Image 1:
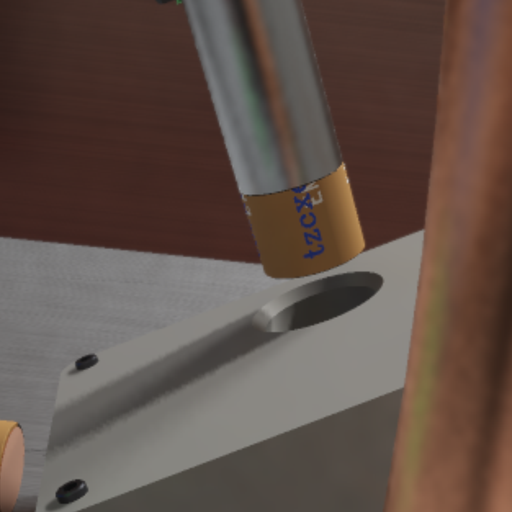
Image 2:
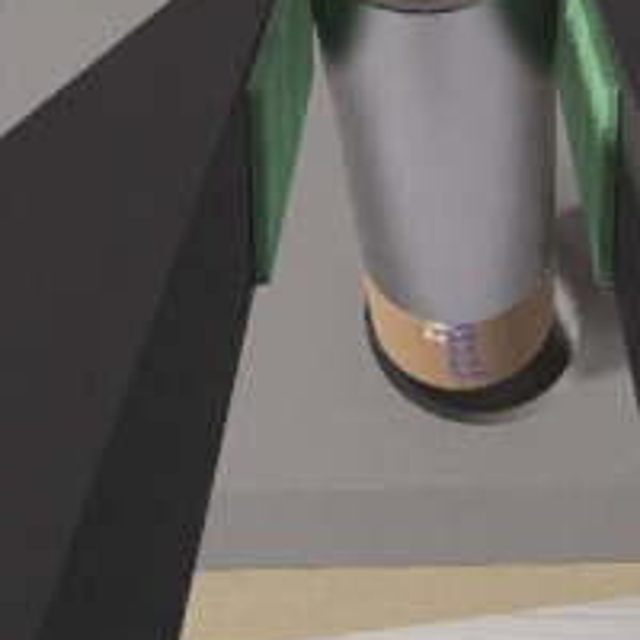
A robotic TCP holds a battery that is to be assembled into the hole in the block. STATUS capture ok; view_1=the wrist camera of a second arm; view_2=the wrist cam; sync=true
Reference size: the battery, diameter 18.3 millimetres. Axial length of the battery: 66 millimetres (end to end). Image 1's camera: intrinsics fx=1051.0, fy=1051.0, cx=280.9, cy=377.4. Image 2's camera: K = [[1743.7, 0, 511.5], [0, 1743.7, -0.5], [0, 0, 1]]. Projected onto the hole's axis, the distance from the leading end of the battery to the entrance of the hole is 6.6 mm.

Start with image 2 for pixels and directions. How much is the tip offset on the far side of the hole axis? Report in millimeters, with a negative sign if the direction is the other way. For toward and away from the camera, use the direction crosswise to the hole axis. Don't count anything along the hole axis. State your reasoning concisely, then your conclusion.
Image 2: tip at (463, 303), hole at (483, 311)
Image 1: tip at (314, 259), hole at (316, 300)
Let g be the gap along the axis, d the offset away from image 2's camera, and s the offset to the right in image 2
s ≈ -2.0 mm
In image 2 it looks 0.6 mm out along the axis: 0.39 g + 0.92 d + 0.01 s = 0.6
In image 1 it looks 7.0 mm out along the axis: 0.95 g - 0.3 d = 7.0
Solving: g = 6.7 mm, d = -2.2 mm
=> -2.2
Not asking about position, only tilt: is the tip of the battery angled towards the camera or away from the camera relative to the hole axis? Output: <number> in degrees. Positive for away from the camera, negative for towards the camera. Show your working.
Tip at (463, 303)
50 mm back along its center line: (437, 23)
If it were straight, that would be at (472, 41)
The difference has a component of 17.1 px away from the camera
At about 11.2 px/mm, that's 17.1 / 11.2 = 1.5 mm
Its tail end leans asin(1.5 / 50) = 2° that way, so its tip points towards the camera
=> -2
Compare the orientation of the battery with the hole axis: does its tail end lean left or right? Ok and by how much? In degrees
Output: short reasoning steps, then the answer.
Tip at (463, 303)
50 mm back along its center line: (437, 23)
If it were straight, that would be at (472, 41)
The difference has a component of 35.7 px left
At about 13.18 px/mm, that's 35.7 / 13.18 = 2.7 mm
Its tail end leans asin(2.7 / 50) = 3° that way, so its tip points right
=> 3 degrees left
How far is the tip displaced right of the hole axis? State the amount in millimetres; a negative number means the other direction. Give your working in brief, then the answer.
Tip at (463, 303), hole at (483, 311)
Gap along the axis ≈ 6.6 mm
Pushed straight in, it lands at (462, 329)
Its miss has a component of 19.8 px left
Scale that way ≈ 9.69 px/mm
Offset = 19.8 / 9.69 = 2.0 mm
=> -2.0
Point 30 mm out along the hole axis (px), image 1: (260, 138)
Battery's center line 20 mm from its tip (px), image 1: (283, 149)
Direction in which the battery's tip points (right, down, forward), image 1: [0.27, 0.88, 0.39]
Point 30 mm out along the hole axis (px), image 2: (491, 178)
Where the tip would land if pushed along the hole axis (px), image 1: (326, 293)
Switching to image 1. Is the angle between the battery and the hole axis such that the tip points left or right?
Left
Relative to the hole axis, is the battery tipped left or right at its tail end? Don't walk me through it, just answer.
Right
